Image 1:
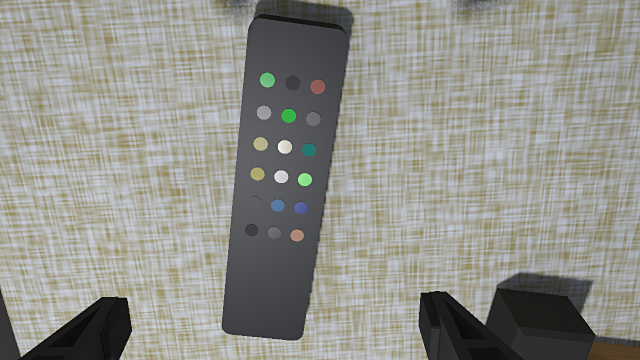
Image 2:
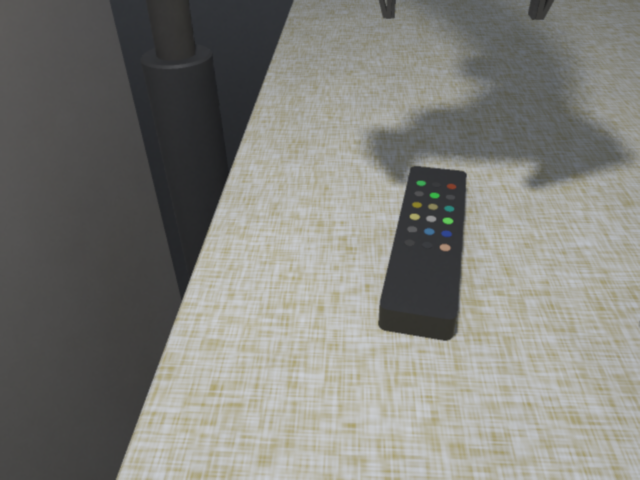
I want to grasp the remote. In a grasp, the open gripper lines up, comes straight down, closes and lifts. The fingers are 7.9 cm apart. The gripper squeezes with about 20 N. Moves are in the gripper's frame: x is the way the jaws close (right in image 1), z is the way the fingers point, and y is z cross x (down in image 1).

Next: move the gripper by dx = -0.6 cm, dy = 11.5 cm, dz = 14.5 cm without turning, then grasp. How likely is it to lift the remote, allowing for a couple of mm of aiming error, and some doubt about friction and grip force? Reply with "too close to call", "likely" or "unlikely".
too close to call

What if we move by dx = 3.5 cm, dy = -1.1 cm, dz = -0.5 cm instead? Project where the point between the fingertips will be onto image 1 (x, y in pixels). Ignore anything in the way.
(409, 285)
